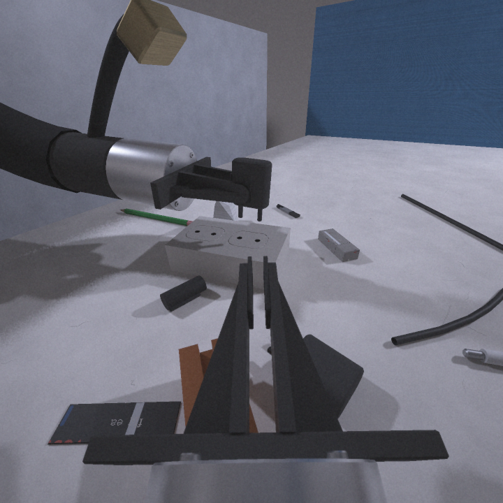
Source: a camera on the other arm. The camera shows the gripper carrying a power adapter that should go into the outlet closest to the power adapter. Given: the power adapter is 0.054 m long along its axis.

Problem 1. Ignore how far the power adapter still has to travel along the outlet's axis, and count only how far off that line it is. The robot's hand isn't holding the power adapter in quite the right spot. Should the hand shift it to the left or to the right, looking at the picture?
It should shift it to the left.

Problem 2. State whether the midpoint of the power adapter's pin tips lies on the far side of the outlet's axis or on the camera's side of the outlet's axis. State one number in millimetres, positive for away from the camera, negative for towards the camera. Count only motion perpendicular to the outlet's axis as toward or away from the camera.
0

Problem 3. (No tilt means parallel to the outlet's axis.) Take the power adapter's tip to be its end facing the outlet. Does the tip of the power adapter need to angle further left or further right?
Further right

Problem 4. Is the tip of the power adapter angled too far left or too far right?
Too far left

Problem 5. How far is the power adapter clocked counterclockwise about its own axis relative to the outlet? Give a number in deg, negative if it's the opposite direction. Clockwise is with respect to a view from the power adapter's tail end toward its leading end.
0

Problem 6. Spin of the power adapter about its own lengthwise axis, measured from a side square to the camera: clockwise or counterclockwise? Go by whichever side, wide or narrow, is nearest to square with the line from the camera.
clockwise

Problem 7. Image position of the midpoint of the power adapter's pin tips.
(249, 219)

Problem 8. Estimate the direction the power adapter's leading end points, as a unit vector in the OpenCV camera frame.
[-0.04, 0.83, 0.55]

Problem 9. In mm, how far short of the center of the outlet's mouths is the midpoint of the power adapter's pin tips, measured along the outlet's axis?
22 mm

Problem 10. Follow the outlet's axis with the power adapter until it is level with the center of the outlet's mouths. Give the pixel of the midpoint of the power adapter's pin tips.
(250, 239)

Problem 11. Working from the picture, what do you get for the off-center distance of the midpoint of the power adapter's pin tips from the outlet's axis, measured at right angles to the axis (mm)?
2
